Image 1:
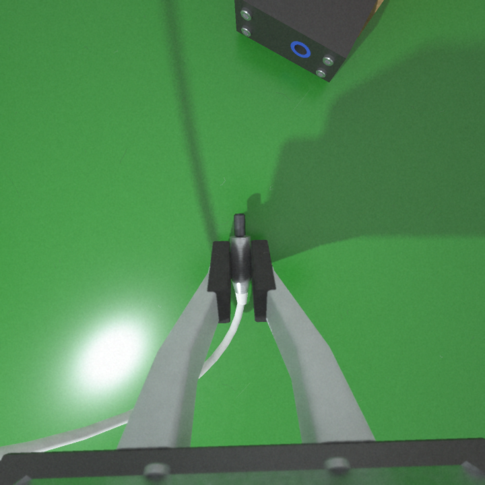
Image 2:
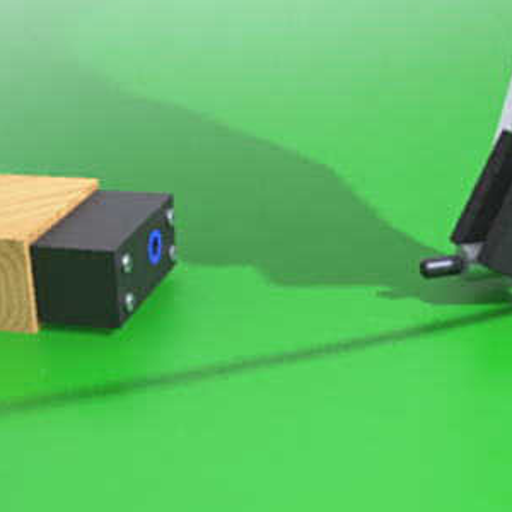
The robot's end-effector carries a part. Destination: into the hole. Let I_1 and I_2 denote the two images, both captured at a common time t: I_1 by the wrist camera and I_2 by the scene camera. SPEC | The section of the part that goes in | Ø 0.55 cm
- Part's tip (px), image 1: (239, 213)
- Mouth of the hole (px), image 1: (300, 49)
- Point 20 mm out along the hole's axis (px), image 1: (277, 96)
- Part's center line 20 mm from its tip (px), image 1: (240, 255)
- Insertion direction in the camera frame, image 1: [0.46, -0.88, -0.15]
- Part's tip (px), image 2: (422, 269)
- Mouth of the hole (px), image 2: (154, 246)
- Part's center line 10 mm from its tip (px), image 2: (457, 264)
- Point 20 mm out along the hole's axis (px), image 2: (225, 251)
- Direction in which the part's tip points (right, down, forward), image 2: [-0.98, 0.14, -0.15]
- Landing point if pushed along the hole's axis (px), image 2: (165, 252)
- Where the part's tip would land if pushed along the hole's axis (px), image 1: (315, 64)
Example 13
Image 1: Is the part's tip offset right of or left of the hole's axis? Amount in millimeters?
8 mm right
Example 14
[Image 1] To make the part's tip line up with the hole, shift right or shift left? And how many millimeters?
8 mm left
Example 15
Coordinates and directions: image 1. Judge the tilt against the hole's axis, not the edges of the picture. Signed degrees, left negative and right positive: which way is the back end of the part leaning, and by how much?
+29°
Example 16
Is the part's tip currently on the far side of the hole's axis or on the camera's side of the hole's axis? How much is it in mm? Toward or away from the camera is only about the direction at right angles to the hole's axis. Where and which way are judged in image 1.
4 mm to the far side
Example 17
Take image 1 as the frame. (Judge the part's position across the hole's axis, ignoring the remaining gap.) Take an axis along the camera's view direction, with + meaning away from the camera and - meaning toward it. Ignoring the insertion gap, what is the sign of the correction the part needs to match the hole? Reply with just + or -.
-
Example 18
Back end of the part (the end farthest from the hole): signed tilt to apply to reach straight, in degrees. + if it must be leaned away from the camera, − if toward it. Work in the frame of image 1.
2°
